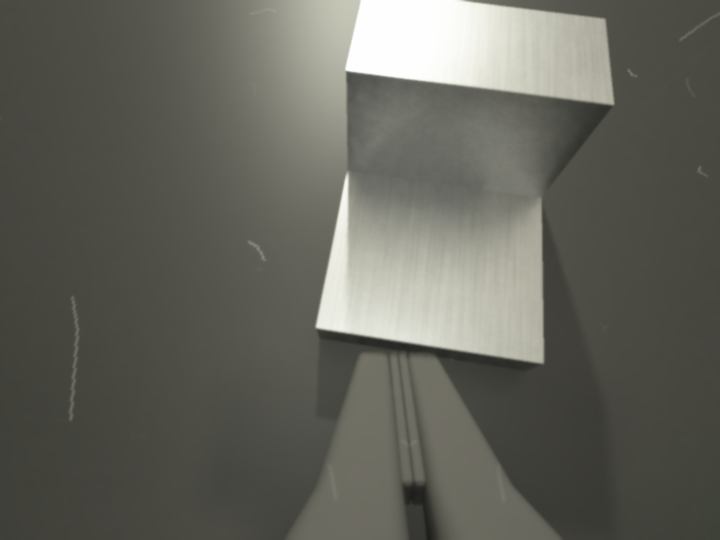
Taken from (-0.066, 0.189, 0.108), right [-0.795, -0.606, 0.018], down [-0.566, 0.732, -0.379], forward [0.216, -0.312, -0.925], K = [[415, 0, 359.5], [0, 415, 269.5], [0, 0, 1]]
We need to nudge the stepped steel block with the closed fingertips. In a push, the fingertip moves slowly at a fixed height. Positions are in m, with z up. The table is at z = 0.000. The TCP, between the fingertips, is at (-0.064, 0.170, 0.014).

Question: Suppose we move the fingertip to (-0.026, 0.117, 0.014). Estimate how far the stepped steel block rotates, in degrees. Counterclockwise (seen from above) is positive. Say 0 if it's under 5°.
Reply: -17

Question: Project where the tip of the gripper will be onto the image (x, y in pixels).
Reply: (395, 131)

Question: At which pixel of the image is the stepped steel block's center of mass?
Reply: (448, 165)

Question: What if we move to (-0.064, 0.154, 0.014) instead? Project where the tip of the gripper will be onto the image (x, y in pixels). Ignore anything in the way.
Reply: (435, 307)

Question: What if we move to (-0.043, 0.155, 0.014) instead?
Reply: (364, 259)

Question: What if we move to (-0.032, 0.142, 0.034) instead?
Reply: (361, 152)

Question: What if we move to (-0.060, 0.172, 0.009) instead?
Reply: (375, 359)
